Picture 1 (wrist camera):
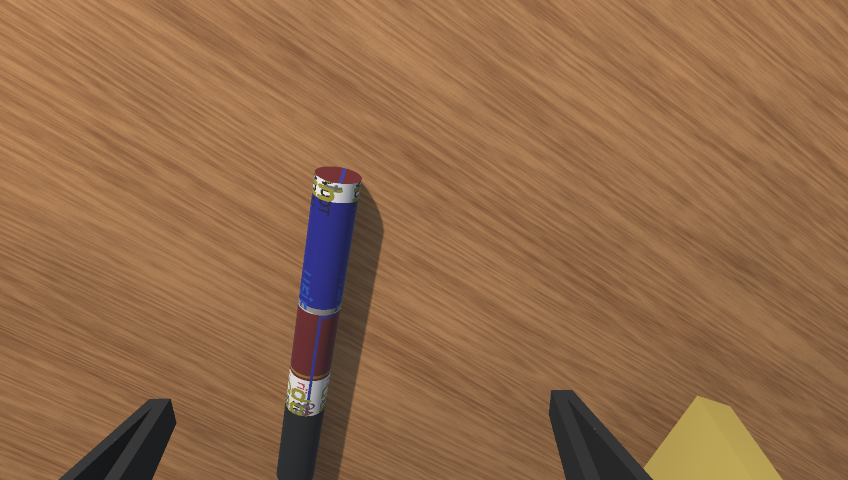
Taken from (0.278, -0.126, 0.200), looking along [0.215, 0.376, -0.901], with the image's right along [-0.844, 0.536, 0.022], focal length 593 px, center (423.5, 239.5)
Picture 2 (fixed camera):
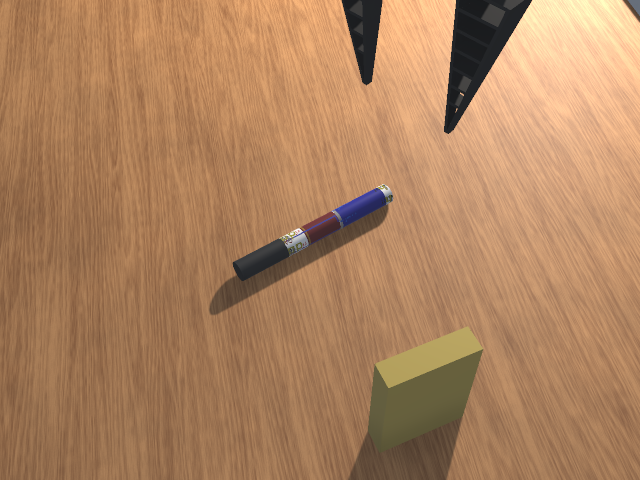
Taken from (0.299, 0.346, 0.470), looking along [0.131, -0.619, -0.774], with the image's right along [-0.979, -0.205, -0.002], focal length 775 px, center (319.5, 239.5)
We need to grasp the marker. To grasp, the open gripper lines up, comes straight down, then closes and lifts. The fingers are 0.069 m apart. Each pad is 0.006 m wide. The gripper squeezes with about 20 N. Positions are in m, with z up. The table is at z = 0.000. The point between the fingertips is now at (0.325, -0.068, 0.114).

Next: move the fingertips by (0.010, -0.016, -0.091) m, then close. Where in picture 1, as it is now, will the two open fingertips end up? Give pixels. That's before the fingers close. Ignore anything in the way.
(219, 191) and (438, 188)

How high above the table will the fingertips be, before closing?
0.023 m

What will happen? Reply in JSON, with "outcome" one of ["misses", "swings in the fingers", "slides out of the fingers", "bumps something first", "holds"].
{"outcome": "misses"}

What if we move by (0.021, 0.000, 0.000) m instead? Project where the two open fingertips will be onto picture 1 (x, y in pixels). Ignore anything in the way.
(88, 459) and (450, 450)
